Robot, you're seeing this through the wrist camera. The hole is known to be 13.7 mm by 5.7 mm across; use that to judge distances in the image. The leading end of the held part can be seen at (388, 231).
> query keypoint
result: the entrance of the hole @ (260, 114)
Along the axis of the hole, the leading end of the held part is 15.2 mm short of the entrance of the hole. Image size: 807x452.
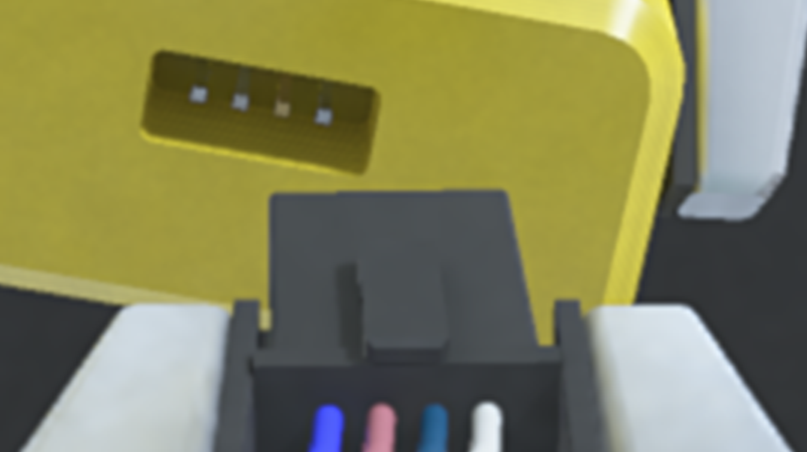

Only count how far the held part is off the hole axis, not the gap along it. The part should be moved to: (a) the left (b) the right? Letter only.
a
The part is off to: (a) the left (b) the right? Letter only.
b
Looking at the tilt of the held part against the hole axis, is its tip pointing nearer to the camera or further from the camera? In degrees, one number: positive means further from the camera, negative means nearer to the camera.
-0.2
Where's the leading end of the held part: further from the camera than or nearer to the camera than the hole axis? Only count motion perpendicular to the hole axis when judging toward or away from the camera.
further
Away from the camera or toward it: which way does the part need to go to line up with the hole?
toward
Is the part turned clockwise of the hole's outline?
No.
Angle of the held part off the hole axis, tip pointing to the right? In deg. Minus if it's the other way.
-2.6
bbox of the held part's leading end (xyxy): [267, 186, 508, 276]
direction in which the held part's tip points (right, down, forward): [-0.04, -0.46, 0.89]
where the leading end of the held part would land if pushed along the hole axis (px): (390, 137)
